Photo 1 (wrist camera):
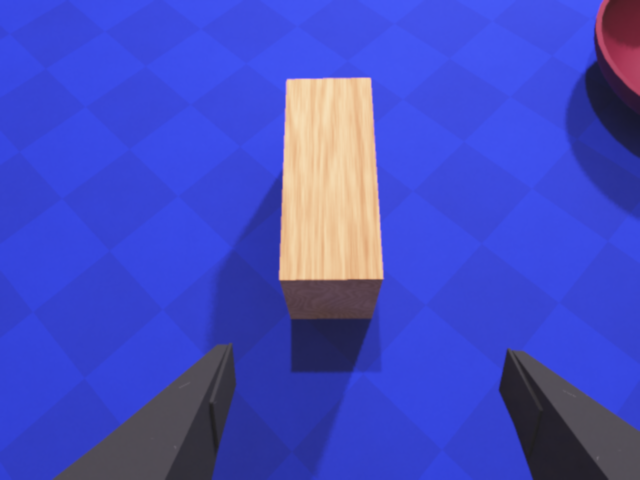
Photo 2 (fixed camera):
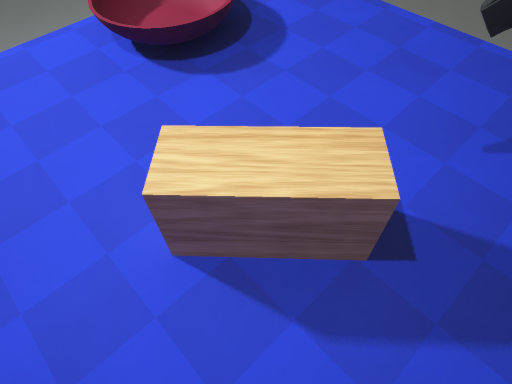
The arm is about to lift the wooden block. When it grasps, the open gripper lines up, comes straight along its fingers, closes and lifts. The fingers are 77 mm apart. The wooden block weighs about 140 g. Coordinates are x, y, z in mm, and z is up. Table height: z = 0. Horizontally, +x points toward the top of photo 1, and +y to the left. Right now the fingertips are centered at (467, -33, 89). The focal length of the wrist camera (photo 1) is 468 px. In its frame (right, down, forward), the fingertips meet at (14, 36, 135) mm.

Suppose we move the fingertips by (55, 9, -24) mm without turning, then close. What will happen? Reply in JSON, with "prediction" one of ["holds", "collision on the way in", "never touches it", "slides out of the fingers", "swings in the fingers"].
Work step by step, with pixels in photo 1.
Open fingertips: (234, 232) and (434, 234)
Their height above the table: 64 mm
Way in: clear.
Between the pads: nothing. They close 3 mm to the side of it.
Answer: {"prediction": "never touches it"}

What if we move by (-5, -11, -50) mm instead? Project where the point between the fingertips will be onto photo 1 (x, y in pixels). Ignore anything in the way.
(386, 403)

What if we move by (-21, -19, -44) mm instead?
(416, 449)

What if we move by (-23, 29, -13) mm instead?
(268, 454)

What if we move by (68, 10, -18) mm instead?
(330, 194)
